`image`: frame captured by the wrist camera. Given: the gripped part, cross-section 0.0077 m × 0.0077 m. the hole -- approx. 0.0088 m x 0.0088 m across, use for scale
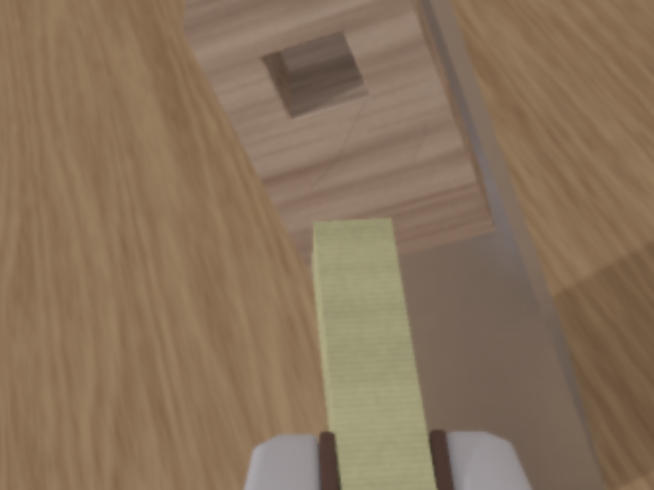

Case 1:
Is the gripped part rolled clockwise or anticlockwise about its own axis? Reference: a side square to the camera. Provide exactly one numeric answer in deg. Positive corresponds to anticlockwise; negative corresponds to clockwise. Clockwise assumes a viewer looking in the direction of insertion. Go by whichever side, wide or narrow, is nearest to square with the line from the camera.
-7

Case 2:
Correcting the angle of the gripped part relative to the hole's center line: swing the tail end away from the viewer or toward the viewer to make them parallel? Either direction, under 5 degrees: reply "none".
Toward

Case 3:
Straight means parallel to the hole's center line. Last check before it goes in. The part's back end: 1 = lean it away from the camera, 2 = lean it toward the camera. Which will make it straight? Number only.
2

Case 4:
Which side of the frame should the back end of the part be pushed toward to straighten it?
Left

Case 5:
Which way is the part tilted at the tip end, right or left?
Left

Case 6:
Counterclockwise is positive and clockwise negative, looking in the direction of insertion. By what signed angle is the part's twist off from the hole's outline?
-20°

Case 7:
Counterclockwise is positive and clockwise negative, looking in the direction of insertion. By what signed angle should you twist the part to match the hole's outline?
+20°

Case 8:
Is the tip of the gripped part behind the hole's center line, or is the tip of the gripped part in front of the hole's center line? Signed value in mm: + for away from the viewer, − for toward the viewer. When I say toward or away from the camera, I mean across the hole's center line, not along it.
+12

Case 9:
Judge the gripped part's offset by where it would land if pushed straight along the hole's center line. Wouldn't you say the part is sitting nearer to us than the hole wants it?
No

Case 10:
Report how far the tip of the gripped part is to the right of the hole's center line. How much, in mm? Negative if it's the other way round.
+2

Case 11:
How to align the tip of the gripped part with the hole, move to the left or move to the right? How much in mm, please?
Left, 2 mm

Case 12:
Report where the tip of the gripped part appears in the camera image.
(350, 243)

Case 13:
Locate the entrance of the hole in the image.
(316, 77)

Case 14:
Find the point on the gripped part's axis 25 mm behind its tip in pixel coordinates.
(380, 469)

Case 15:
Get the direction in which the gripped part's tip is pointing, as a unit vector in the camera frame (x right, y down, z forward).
[-0.05, -0.70, 0.71]

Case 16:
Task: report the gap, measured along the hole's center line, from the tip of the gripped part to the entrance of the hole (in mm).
12 mm

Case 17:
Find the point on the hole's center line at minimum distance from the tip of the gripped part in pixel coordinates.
(321, 153)

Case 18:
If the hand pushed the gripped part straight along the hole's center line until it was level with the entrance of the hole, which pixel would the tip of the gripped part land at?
(343, 165)

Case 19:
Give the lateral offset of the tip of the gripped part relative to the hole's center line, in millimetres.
12 mm
